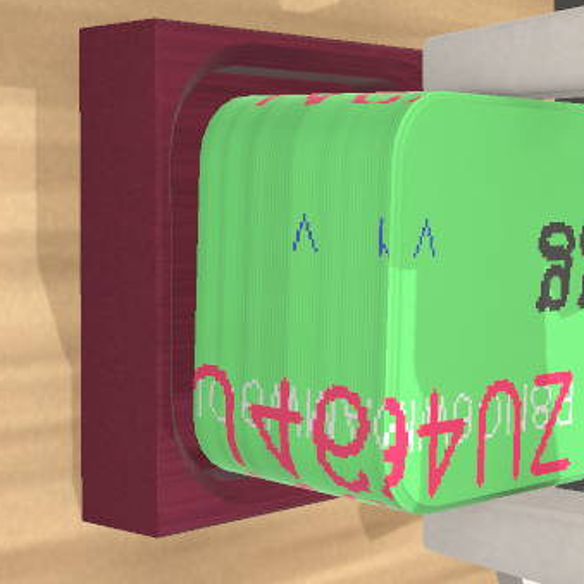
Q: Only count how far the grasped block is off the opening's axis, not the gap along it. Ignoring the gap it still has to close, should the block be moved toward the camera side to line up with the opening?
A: No
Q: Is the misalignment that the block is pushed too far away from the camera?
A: No
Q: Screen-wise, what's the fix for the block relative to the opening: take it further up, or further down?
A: Take it further up on the screen.
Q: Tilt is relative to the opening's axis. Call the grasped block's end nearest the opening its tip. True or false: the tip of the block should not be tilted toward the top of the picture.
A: True
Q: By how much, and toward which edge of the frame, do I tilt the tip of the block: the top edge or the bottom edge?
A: 2° toward the bottom edge
